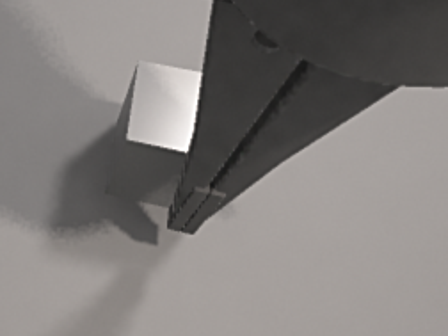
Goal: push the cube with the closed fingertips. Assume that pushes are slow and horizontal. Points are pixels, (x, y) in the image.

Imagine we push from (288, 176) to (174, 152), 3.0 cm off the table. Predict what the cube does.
It slides, and turns clockwise by about 35° (seen from above).
